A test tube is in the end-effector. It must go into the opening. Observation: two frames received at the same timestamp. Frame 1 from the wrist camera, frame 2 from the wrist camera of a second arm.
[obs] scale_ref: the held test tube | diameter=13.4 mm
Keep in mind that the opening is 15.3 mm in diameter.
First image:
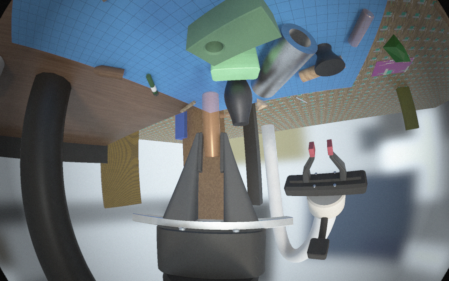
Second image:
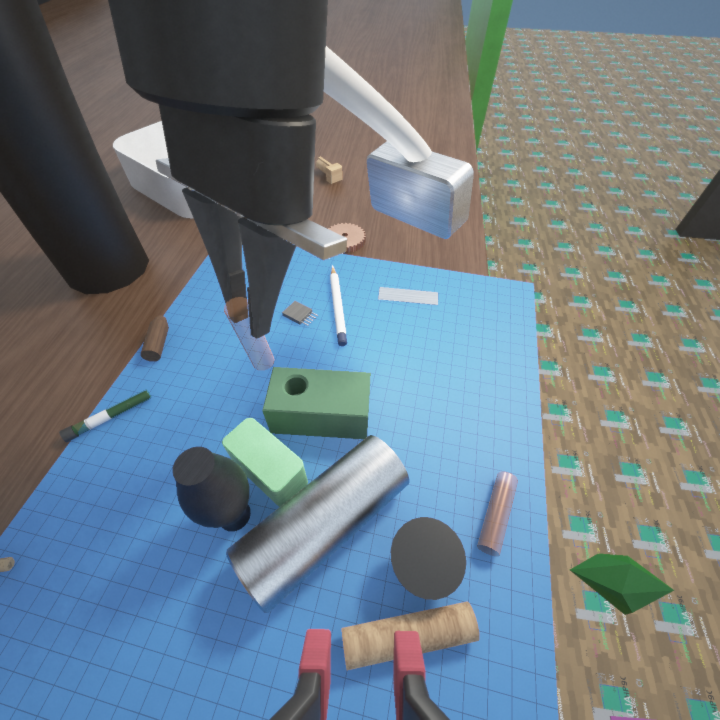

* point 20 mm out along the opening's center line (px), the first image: (215,67)
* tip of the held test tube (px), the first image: (210,93)
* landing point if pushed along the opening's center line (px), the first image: (209,59)
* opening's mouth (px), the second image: (295,385)
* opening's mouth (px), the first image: (214,48)

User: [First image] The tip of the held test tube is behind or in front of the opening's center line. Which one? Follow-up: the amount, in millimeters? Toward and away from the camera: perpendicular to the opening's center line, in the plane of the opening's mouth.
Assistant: behind, 15.2 mm
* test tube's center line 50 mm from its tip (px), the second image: (237,307)
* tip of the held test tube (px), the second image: (263,362)
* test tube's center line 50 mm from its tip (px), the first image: (212,155)
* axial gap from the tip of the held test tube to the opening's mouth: 36.3 mm
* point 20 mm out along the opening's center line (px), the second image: (291,368)
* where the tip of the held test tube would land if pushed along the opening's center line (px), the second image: (273,394)

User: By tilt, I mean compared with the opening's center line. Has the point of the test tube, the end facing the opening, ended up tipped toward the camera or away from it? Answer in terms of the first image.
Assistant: Toward the camera

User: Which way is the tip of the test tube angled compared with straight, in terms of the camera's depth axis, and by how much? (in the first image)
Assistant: Toward the camera, 6°
